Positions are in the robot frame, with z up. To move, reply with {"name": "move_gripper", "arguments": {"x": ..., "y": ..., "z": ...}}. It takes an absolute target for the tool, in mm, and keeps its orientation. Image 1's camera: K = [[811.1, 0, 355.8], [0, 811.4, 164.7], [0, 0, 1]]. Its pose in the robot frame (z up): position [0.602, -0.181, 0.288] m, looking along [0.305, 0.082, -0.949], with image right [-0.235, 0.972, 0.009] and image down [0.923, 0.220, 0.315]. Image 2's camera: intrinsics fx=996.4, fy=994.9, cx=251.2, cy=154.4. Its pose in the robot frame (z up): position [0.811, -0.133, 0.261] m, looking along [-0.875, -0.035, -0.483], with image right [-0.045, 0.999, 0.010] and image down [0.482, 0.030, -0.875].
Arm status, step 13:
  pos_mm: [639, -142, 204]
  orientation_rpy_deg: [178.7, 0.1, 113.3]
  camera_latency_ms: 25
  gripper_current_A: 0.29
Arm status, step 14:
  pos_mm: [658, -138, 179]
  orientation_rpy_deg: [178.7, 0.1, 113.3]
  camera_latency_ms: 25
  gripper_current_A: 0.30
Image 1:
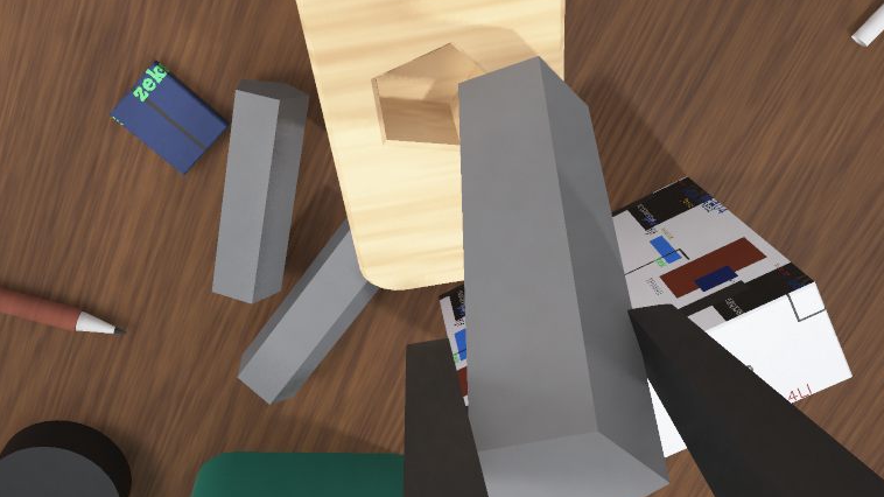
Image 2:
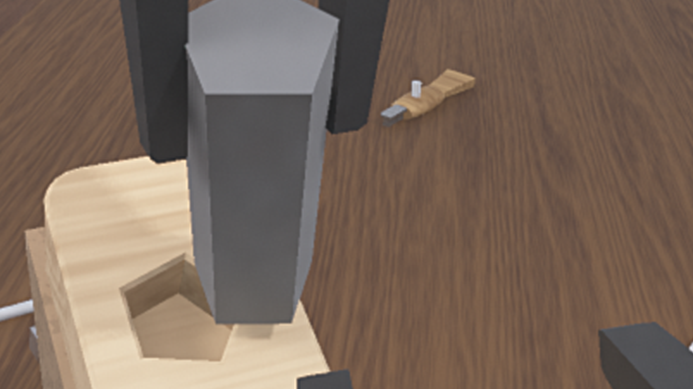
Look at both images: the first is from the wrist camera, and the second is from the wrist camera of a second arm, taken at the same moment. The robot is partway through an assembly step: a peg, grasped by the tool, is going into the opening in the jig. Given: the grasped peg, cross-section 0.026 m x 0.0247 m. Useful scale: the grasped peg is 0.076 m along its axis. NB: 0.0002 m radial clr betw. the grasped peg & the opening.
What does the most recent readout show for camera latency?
25 ms
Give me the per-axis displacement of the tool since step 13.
[19, 4, -25]
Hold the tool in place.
{"name": "move_gripper", "arguments": {"x": 658, "y": -138, "z": 179}}
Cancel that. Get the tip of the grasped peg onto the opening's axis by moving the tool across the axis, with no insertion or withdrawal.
{"name": "move_gripper", "arguments": {"x": 664, "y": -152, "z": 179}}
